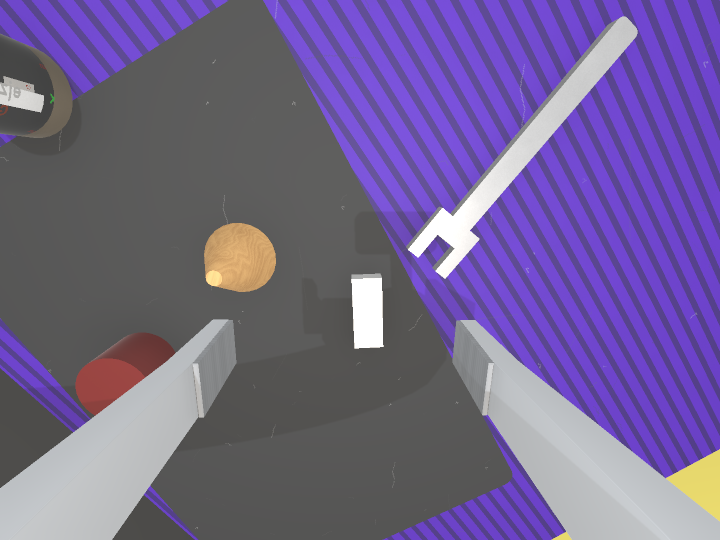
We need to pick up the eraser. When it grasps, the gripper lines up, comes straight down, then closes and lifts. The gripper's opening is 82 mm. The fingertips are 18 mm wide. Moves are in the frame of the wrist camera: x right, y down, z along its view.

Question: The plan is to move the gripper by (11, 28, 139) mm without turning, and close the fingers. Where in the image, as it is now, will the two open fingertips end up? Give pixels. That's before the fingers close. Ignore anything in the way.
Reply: (314, 340) and (420, 340)

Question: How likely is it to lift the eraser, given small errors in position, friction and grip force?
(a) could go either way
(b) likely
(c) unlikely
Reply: a

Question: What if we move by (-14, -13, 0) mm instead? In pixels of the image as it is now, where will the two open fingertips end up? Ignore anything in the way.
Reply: (196, 307) and (416, 308)

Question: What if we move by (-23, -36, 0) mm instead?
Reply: (172, 244) and (393, 246)

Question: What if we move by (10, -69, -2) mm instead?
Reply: (261, 154) and (483, 158)

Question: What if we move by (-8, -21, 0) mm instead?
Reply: (212, 285) and (431, 286)
